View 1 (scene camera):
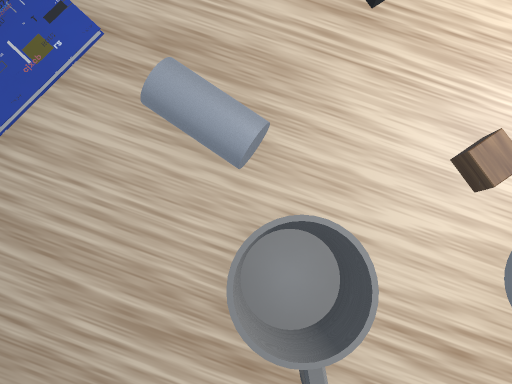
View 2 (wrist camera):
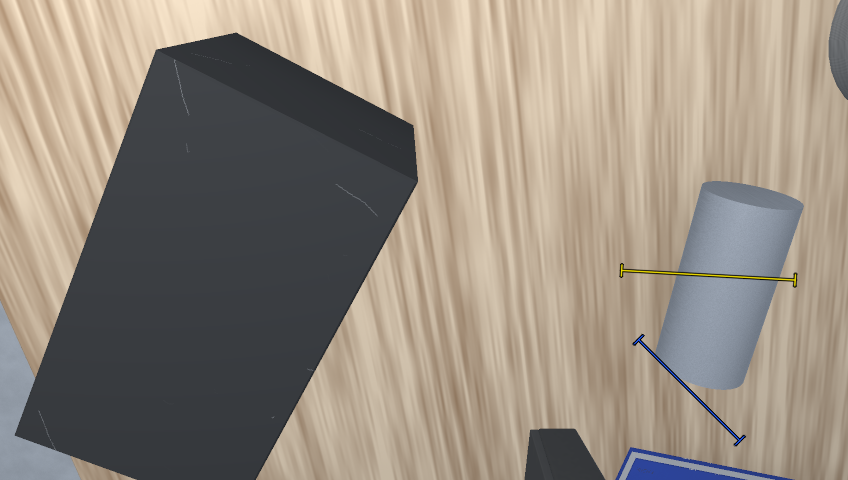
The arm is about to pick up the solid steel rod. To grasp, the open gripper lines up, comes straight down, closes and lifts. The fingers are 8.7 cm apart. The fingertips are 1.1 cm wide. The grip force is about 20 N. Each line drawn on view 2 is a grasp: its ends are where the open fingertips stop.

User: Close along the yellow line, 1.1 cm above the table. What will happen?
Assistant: It's held firmly, and lifts cleanly.
